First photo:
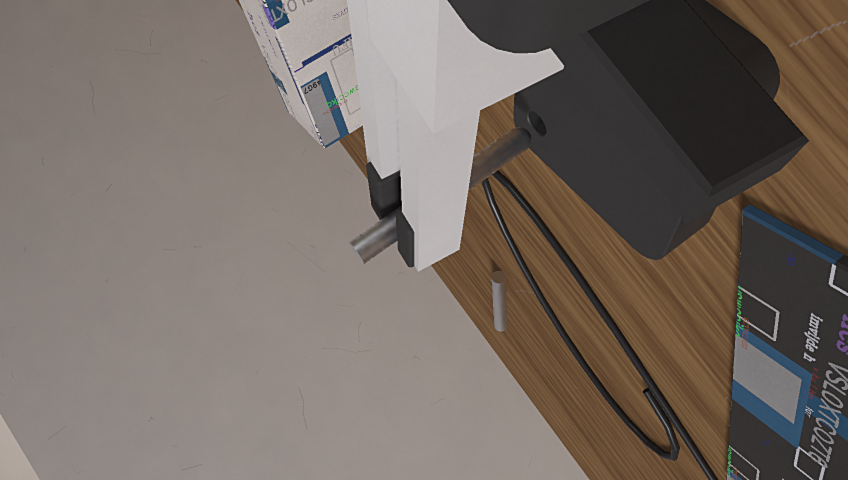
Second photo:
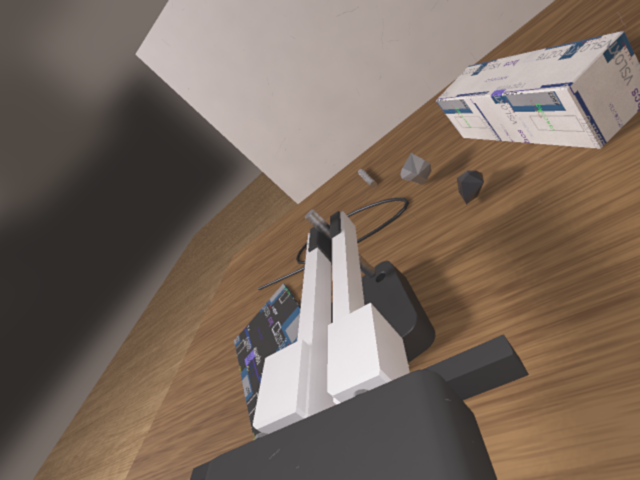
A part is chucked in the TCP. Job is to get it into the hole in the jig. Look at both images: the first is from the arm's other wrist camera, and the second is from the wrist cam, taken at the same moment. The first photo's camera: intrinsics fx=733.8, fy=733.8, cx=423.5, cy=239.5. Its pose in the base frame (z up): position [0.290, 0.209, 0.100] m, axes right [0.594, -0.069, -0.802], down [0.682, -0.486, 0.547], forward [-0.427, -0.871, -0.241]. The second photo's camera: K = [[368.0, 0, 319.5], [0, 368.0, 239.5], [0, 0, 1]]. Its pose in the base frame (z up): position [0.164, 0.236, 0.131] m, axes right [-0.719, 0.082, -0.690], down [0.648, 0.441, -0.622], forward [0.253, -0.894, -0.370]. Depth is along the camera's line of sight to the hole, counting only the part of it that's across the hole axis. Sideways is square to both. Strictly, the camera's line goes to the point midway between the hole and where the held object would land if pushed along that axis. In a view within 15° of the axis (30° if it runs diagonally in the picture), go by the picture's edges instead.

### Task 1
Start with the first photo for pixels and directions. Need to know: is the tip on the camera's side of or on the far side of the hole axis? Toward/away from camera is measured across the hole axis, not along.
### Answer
Camera's side
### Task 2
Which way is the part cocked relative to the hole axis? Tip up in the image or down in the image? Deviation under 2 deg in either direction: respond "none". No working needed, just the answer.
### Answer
none
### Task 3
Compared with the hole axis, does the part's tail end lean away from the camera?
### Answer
Yes
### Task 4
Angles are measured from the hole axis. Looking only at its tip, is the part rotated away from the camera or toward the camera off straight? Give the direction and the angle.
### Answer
Toward the camera, 2.6°
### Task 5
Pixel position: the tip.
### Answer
[528, 133]
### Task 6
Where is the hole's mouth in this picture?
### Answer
[536, 123]
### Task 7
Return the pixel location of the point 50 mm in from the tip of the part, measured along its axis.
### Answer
[366, 246]
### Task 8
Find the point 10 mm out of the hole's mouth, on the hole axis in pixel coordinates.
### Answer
[506, 143]
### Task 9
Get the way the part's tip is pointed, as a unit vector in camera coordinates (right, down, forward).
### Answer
[0.80, -0.57, 0.20]
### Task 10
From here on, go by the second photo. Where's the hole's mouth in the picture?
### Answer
[380, 276]
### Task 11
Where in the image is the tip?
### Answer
[373, 275]
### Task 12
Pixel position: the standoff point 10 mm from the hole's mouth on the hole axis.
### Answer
[369, 266]
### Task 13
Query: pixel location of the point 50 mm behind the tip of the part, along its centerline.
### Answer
[312, 217]
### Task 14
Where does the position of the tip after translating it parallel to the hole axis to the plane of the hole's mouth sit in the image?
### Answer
[378, 280]
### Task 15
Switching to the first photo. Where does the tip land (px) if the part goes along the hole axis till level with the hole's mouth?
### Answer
[541, 124]
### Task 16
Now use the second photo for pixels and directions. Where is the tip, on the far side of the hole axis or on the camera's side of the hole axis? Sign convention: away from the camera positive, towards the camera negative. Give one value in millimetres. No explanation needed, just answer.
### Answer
-1
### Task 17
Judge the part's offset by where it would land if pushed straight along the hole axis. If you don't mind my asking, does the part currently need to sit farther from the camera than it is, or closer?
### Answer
farther
